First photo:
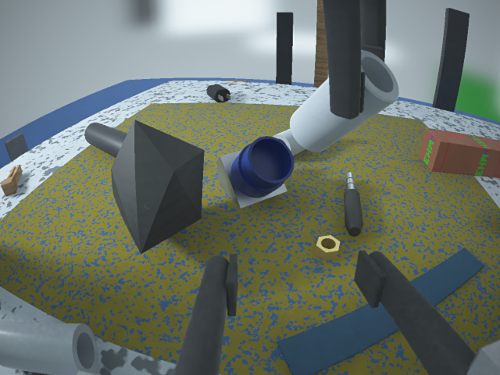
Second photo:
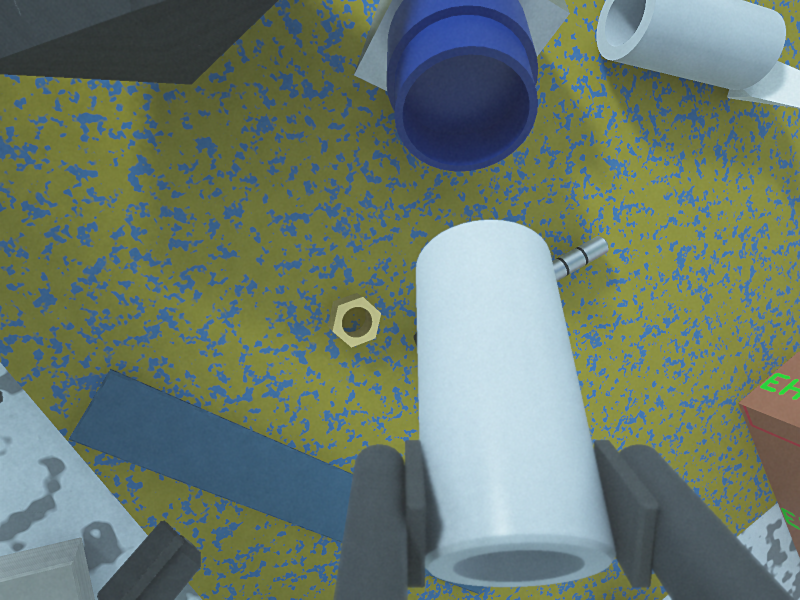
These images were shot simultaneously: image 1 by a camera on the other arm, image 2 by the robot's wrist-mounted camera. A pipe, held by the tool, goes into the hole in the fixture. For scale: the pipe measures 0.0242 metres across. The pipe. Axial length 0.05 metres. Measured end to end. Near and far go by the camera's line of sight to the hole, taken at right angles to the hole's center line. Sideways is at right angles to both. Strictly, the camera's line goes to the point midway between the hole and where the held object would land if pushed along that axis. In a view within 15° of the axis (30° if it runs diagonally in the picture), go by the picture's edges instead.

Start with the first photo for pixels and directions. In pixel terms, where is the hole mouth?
(271, 158)
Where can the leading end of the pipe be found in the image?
(310, 130)
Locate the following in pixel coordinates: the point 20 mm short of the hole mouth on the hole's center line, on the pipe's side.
(286, 146)
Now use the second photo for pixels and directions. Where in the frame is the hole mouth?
(465, 114)
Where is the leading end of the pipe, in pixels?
(482, 268)
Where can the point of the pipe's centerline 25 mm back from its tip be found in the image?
(497, 390)
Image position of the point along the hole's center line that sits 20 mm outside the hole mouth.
(472, 172)
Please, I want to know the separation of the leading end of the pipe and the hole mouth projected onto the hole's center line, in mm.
44.4
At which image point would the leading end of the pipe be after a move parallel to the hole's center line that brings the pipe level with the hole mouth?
(465, 122)
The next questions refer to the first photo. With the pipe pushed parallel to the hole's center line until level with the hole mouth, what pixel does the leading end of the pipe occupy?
(274, 160)
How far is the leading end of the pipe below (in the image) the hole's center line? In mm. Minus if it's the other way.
2.0
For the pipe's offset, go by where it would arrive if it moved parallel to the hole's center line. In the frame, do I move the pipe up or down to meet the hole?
up
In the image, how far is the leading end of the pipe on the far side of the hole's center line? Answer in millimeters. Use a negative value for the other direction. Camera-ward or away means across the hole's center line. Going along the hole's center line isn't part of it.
0.4
